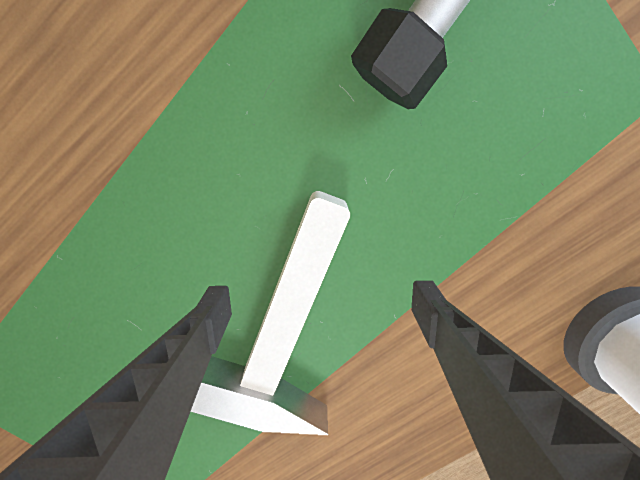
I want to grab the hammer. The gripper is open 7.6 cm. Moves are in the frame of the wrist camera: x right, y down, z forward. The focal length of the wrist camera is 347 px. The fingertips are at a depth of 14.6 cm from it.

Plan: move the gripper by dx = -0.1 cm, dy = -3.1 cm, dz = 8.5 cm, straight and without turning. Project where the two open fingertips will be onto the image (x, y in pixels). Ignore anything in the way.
[262, 232] and [376, 229]

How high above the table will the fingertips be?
2.1 cm

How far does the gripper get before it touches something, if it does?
All the way
